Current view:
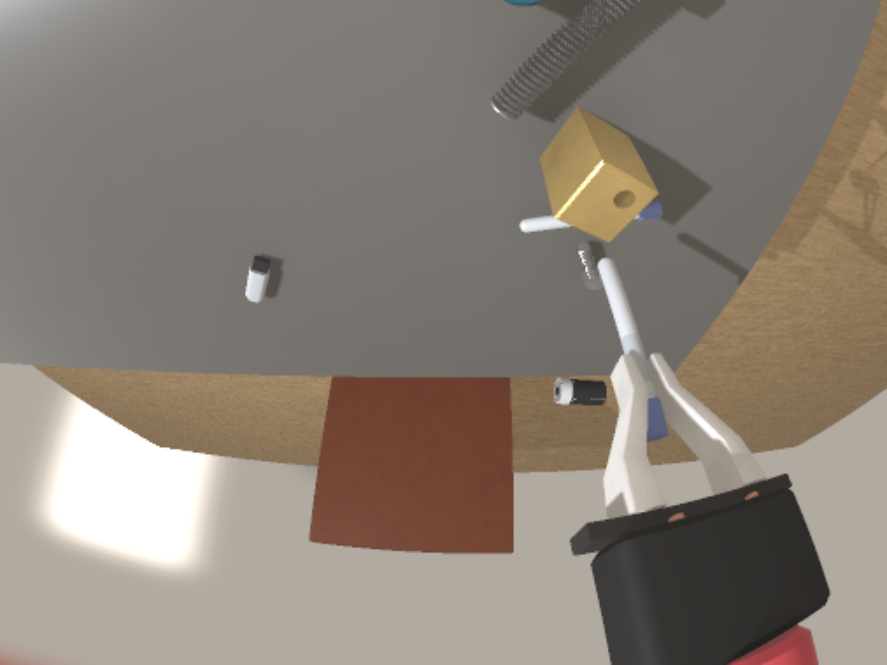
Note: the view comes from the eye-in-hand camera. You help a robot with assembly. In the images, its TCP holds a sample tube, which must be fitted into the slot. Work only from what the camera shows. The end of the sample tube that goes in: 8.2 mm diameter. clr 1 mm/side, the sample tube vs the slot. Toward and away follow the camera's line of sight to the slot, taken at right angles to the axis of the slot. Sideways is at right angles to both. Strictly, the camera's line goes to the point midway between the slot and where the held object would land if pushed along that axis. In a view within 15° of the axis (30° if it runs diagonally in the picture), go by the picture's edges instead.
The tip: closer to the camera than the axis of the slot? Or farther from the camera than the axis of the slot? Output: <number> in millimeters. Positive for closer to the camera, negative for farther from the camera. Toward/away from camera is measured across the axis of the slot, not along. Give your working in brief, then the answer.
Tip at x=604, y=259, slot at x=624, y=199
Gap along the axis ≈ 7.6 mm
Pushed straight in, it lands at x=600, y=247
Its miss has a component of 38.8 px farther from the camera
Scale that way ≈ 1.55 px/mm
Offset = 38.8 / 1.55 = 25.0 mm
Final answer: -25.0

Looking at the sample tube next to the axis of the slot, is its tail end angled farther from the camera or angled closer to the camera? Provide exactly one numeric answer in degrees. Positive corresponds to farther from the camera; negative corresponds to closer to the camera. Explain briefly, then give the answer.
If it were straight, the sample tube would be seen about 50° from end-on
It's seen about 54° from end-on
Its tail end leans 54 - 50 = 4° farther from the camera, so its tip points closer to the camera
Final answer: 4

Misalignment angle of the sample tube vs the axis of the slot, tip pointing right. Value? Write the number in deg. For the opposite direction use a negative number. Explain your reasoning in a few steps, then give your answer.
Tip at x=604, y=259
50 mm back along its center line: x=634, y=354
If it were straight, that would be at x=626, y=352
The difference has a component of 7.5 px right
At about 2.39 px/mm, that's 7.5 / 2.39 = 3.1 mm
Its tail end leans asin(3.1 / 50) = 4° that way, so its tip points left
Final answer: -4

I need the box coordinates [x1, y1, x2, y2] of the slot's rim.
[613, 190, 635, 208]

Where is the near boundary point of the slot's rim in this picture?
x=622, y=191

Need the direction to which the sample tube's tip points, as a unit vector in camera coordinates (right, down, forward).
[-0.06, -0.87, 0.48]

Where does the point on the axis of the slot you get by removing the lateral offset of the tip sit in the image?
x=629, y=211
